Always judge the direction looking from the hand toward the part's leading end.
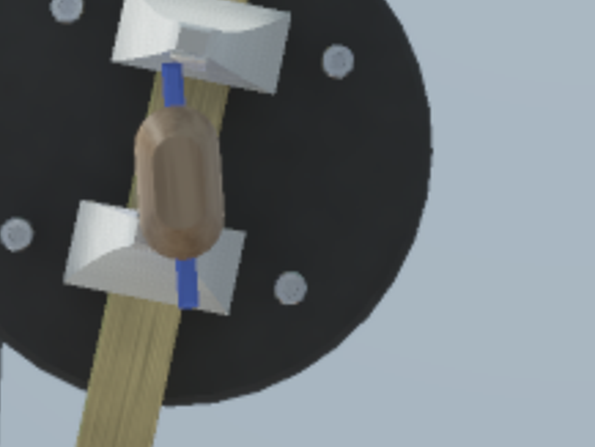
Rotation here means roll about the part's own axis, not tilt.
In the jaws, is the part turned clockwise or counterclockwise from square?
Clockwise
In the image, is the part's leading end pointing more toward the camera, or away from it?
Toward
